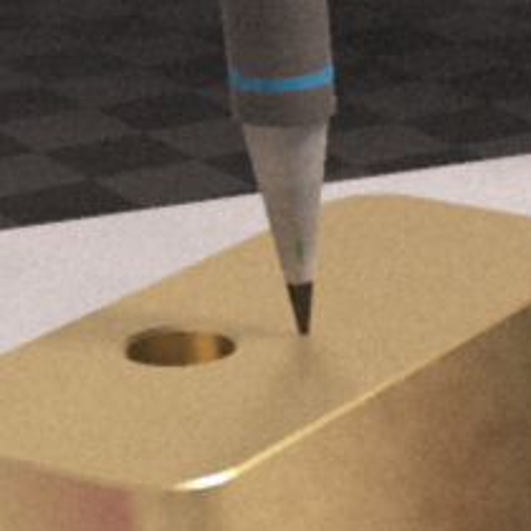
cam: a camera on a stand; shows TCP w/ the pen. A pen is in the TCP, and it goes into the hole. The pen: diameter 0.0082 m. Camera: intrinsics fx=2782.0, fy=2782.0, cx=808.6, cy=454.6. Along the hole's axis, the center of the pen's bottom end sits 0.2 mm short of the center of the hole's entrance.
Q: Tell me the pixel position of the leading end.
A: (304, 333)

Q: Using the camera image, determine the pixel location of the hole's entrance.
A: (180, 345)

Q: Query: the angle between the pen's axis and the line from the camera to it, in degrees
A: 71 deg

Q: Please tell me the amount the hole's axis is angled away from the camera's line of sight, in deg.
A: 70 deg

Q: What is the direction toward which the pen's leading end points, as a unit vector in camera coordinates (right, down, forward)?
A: [0.02, 0.93, 0.37]

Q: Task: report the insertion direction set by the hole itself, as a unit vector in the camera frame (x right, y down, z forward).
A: [-0.02, 0.92, 0.39]

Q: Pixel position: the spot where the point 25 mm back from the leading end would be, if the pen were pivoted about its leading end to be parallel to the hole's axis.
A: (288, 40)

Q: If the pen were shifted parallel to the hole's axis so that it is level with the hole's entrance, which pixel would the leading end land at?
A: (304, 335)

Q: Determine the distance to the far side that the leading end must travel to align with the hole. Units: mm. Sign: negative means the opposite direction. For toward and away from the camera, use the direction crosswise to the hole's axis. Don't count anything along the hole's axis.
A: -0.8

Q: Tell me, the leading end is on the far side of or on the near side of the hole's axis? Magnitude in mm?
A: far side, 0.8 mm

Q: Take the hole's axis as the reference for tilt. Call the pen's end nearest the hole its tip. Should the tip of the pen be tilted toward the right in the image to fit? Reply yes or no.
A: no

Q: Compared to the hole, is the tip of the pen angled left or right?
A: Right.
